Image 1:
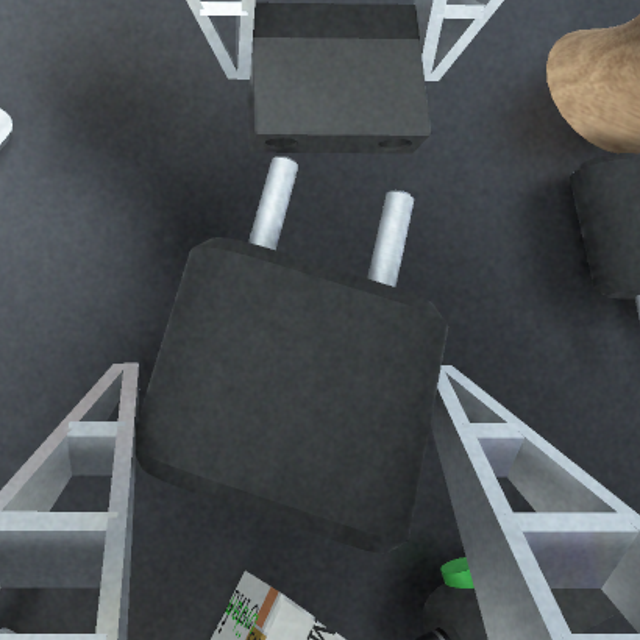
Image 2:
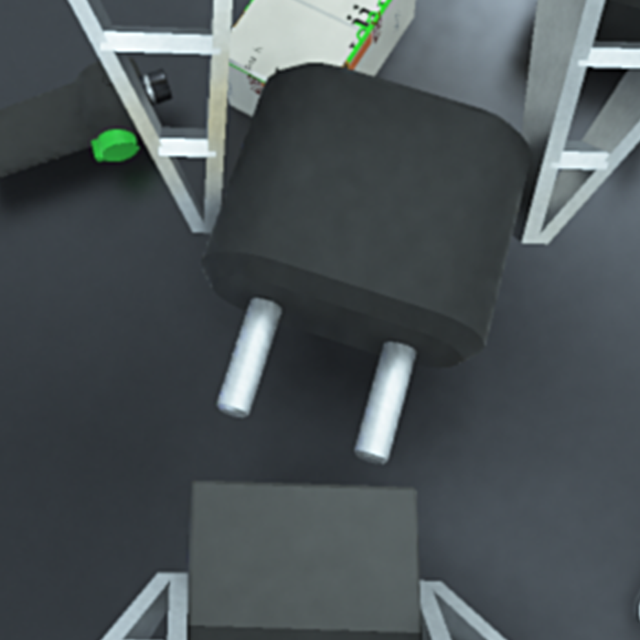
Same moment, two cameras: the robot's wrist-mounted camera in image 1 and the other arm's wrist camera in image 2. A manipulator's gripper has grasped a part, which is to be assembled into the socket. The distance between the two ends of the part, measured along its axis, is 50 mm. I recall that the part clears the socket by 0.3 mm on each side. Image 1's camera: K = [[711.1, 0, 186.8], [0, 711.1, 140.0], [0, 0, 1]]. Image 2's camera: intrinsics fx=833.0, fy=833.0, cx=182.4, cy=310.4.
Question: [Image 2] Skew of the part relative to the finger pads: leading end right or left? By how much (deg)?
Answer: 17° left
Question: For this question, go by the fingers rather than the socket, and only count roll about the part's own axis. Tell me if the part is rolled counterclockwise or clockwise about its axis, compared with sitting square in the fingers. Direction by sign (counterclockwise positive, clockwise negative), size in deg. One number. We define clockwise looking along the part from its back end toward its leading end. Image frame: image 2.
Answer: 0
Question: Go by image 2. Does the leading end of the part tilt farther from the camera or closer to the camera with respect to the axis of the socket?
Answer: closer
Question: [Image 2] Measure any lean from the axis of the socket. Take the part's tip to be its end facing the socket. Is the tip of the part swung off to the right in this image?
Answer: No.
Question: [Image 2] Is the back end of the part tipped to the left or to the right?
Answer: right
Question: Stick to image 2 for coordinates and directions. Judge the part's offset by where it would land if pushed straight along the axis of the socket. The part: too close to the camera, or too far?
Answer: Too close
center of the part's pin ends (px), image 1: [343, 176]
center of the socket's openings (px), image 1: [337, 144]
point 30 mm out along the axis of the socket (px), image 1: [350, 329]
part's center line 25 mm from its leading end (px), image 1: [305, 330]
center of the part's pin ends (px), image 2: [300, 436]
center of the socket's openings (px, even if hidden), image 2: [298, 485]
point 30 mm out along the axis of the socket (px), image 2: [297, 268]
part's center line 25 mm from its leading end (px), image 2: [350, 266]
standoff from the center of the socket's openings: 6 mm
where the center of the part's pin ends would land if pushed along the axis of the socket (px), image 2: [300, 484]
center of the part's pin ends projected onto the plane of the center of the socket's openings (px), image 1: [340, 140]
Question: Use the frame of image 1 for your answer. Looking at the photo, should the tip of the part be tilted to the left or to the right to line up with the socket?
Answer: To the left.
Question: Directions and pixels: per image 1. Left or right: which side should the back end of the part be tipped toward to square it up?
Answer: Right
